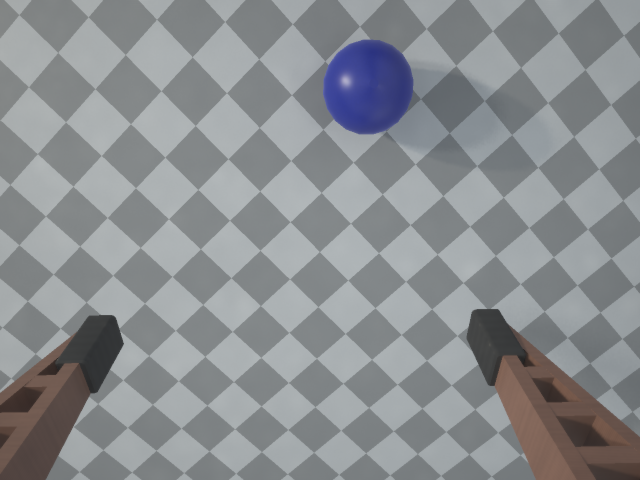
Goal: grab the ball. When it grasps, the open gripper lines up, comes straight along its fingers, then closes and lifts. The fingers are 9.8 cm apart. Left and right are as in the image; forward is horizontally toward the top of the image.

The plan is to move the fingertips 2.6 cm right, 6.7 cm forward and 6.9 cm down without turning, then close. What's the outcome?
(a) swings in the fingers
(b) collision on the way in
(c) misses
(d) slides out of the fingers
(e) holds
d
